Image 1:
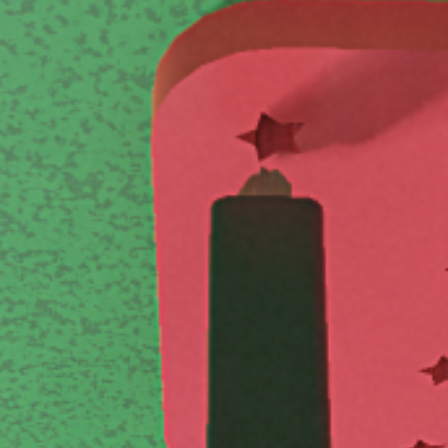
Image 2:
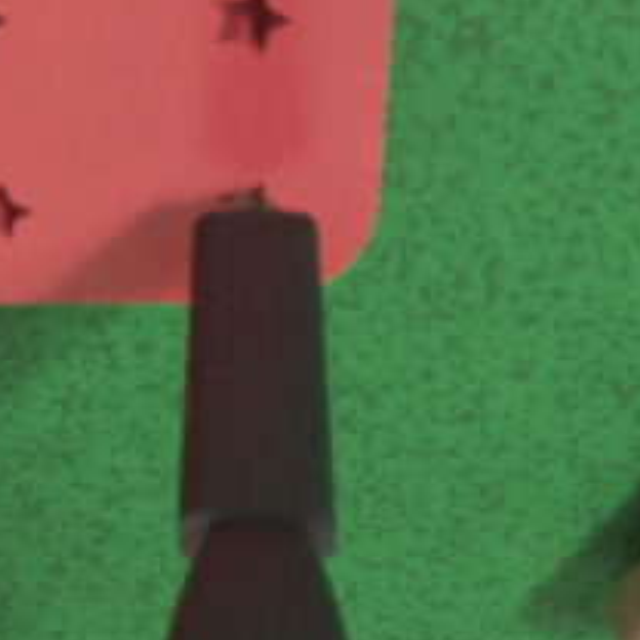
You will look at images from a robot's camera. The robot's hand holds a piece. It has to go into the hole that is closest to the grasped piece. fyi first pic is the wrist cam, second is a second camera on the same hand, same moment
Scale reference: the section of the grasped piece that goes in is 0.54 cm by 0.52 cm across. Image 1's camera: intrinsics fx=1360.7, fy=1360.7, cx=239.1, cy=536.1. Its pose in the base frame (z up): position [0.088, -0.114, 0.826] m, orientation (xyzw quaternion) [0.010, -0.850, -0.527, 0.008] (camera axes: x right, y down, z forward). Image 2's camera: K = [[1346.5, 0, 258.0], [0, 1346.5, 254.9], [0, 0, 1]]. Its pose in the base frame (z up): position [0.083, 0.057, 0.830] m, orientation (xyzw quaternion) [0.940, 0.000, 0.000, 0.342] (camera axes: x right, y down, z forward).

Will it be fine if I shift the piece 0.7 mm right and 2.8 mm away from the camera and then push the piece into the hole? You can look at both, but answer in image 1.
Not yet. That move goes the wrong way. Move the piece 0.7 mm right and 2.8 mm towards the camera. Then slide it straight in.
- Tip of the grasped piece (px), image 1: (265, 175)
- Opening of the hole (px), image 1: (272, 137)
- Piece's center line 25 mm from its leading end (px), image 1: (268, 399)
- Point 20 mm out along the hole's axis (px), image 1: (275, 314)
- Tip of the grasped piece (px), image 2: (255, 200)
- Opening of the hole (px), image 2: (250, 212)
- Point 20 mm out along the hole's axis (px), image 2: (248, 371)
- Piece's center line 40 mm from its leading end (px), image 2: (256, 587)
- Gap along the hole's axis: 2.1 mm
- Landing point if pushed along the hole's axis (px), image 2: (255, 186)
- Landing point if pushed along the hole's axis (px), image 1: (265, 158)
